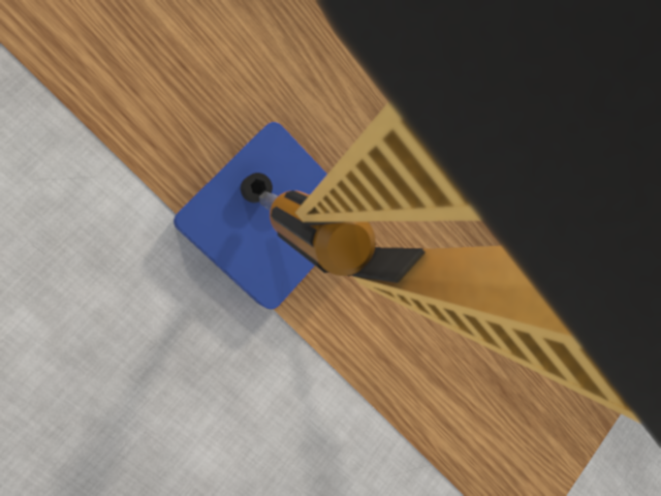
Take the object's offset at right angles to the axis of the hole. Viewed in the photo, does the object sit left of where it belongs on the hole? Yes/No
No
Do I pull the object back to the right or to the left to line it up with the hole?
left
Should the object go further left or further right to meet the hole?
left
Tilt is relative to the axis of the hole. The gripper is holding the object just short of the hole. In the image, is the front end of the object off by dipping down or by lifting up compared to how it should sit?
up
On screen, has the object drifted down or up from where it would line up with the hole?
Down
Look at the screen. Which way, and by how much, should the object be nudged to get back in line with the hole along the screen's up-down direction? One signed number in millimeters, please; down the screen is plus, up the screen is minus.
-6.6 mm
